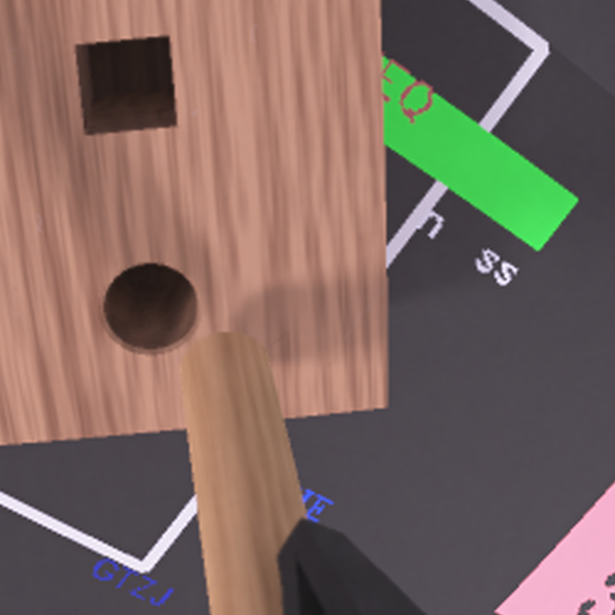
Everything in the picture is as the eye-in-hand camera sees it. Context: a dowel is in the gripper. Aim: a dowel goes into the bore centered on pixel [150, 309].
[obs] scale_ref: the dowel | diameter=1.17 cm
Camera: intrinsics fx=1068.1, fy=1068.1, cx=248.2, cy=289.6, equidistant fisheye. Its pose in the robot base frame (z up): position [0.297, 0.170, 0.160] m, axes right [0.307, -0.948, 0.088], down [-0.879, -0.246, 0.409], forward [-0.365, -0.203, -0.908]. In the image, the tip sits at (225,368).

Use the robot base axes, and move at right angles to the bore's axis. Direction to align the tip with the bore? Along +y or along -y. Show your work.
Move right ≈ -9.1 mm, along [0.35, -0.94, 0.00]
Move to the far side ≈ -5.6 mm, along [-0.94, -0.35, 0.00]
y: -9.1 × -0.94 + -5.6 × -0.35 = 10.5 mm
Final answer: +y
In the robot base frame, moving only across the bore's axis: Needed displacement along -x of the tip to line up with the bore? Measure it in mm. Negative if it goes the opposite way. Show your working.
Move right ≈ -9.1 mm, along [0.35, -0.94, 0.00]
Move to the far side ≈ -5.6 mm, along [-0.94, -0.35, 0.00]
x: -9.1 × 0.35 + -5.6 × -0.94 = 2.1 mm
Final answer: -2.1
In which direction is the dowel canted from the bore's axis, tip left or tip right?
left
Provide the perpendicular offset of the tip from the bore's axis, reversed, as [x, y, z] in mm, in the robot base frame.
[2.0, 10.5, 0.0]
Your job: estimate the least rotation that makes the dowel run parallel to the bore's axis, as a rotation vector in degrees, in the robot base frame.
[-5, 7, 0]
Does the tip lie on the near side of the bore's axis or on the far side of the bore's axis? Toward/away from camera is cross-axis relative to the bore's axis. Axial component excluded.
far side
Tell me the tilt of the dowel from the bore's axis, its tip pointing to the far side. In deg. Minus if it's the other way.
-8
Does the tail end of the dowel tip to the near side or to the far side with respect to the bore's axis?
far side
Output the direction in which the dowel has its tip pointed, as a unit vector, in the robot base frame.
[0.12, 0.08, -0.99]
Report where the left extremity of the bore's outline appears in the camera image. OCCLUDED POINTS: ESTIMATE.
(103,312)
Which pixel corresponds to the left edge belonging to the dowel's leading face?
(180,373)
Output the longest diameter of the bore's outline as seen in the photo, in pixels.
95 px
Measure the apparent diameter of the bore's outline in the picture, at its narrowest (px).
86 px
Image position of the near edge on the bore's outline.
(146,265)
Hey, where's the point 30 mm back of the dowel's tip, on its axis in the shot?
(255,533)
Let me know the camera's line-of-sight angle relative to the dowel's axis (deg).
37 degrees
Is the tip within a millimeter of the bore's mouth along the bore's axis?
no
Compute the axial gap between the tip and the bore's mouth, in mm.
8.1 mm
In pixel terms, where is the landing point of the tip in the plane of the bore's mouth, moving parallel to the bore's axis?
(221,340)
